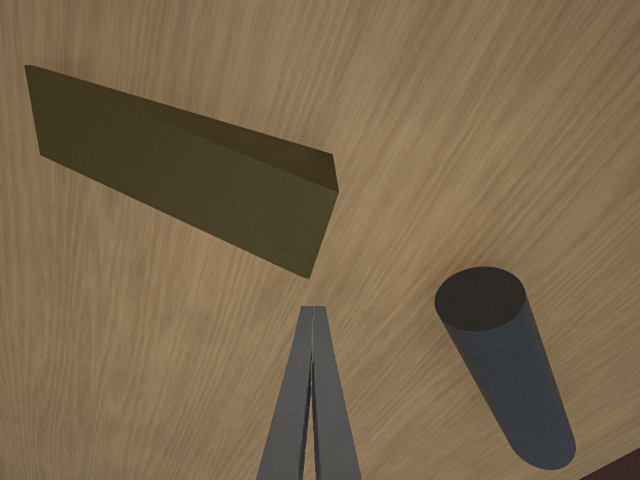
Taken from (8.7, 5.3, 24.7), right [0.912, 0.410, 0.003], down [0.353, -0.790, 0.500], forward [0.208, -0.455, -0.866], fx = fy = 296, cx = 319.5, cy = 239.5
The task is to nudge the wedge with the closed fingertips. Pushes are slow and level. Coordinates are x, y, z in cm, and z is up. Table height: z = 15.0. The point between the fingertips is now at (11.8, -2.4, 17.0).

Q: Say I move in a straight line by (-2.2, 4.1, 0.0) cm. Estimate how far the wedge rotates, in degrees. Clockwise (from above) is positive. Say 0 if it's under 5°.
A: -23

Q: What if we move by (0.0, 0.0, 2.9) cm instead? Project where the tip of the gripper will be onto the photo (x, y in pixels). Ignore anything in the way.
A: (310, 407)

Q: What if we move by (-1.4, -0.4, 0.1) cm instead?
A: (273, 326)

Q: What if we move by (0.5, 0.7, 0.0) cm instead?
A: (332, 320)
